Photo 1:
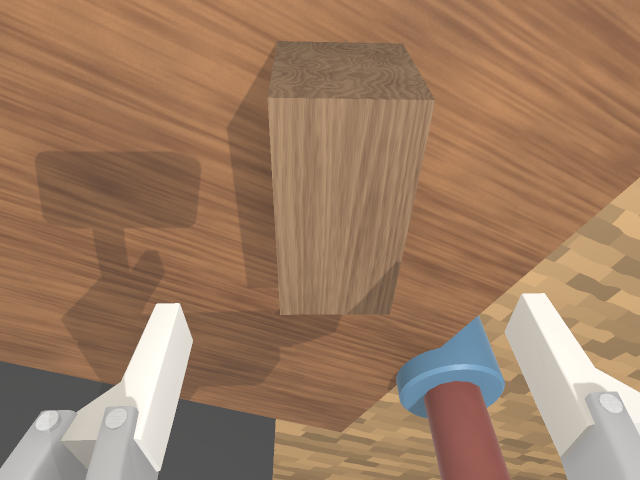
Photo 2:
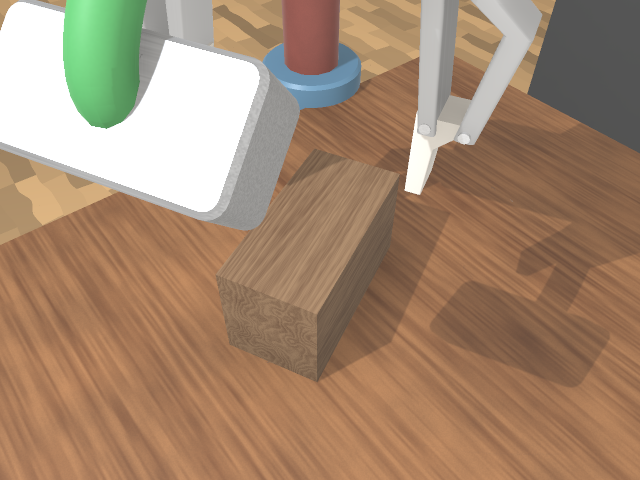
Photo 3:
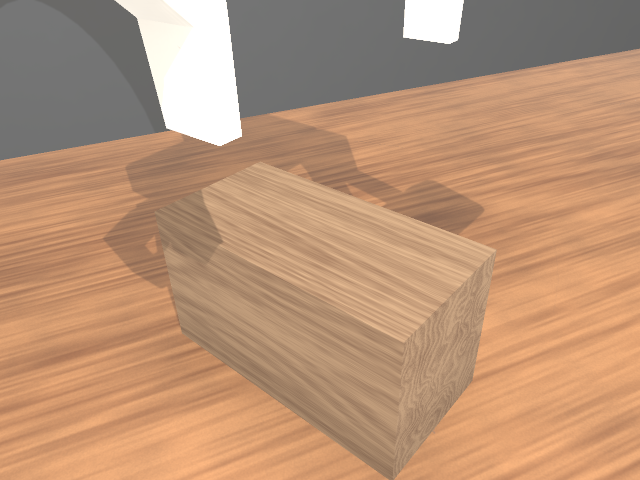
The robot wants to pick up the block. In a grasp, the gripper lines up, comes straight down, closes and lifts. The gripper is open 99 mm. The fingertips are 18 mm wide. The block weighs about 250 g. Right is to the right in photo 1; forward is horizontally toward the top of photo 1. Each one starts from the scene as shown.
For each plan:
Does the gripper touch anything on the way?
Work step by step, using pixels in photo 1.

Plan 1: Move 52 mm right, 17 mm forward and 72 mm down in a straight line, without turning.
Path of the gripper's tip: (350, 318) to (465, 150)
Height above the table: 120 mm to 49 mm
After 72 mm, a finger hits the block at (319, 199).
Answer: Yes

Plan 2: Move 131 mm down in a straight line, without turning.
Path of the gripper's tip: (350, 318) to (330, 124)
Height above the table: 120 mm to -11 mm
After 121 mm, a finger hits the table at (234, 119).
Answer: Yes

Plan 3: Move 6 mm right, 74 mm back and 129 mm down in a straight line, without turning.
Path of the gripper's tip: (350, 318) to (338, 232)
Height above the table: 120 mm to -8 mm
After 140 mm, a finger hits the table at (259, 226).
Answer: Yes
